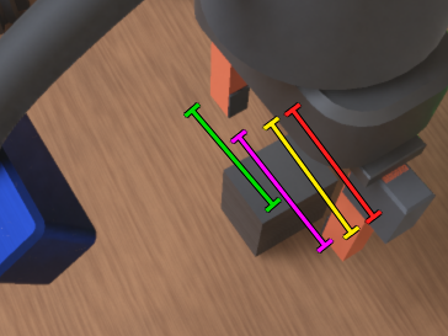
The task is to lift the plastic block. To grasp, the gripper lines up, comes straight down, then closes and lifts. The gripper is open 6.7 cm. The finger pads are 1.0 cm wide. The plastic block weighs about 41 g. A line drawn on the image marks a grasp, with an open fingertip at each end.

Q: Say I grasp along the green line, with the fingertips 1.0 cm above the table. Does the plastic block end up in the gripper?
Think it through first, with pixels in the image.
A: Open fingertips: [192, 110] and [273, 204]
Way in: a finger hits the plastic block at [274, 181].
Answer: No
